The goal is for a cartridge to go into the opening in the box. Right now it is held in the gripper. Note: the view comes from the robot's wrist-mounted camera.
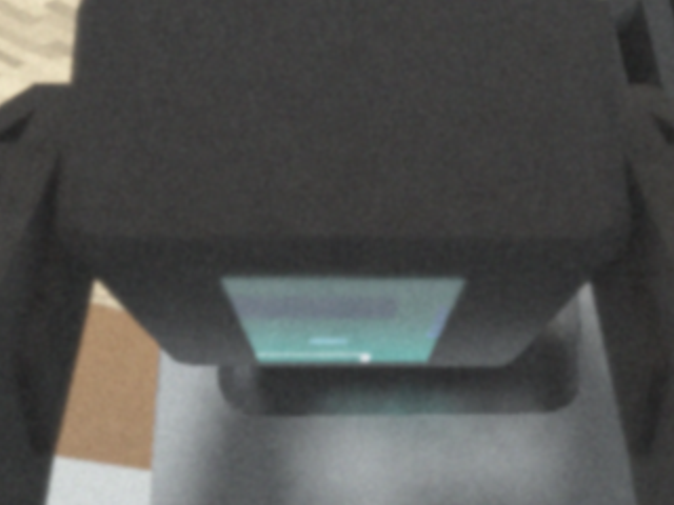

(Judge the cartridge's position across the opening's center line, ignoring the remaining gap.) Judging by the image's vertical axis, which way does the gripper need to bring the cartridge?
Down
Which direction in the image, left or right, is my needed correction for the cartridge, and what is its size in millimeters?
Right, 4 mm
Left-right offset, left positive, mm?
4 mm
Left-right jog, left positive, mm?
-4 mm
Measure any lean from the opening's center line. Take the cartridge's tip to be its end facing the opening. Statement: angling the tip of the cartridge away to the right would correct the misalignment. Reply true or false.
true
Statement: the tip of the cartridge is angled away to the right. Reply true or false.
false
